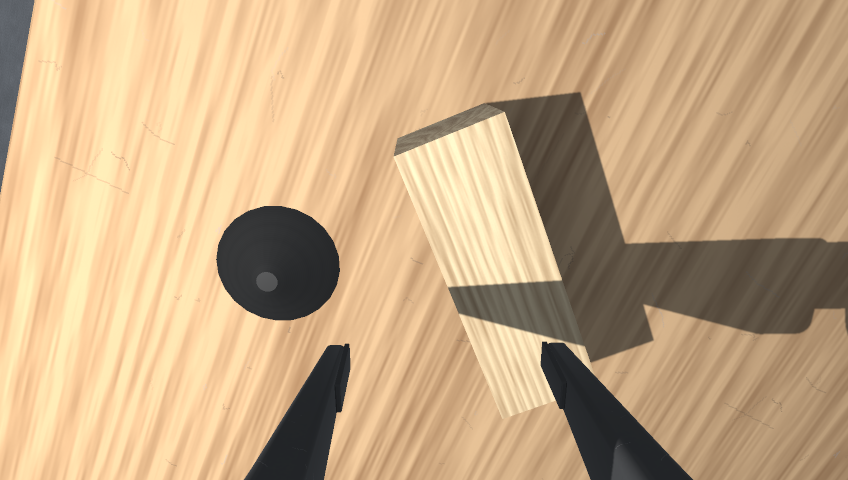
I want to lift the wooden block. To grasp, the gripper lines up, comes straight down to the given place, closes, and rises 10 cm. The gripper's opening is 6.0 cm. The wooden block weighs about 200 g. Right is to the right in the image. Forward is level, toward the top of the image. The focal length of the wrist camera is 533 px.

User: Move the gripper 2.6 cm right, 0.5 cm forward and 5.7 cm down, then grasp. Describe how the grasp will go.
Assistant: It's held firmly, and lifts cleanly.

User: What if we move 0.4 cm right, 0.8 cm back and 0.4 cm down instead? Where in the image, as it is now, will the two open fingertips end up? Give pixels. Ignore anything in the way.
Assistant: [366, 371] and [549, 369]

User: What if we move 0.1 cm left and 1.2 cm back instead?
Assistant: [349, 389] and [536, 386]

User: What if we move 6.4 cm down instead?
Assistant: [366, 279] and [505, 278]

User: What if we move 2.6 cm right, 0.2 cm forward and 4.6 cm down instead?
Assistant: [427, 291] and [578, 289]

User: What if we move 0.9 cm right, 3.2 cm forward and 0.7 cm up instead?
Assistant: [373, 267] and [584, 265]

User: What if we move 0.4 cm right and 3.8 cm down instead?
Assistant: [372, 304] and [529, 303]

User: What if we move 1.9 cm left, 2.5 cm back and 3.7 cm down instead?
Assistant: [315, 365] and [468, 363]
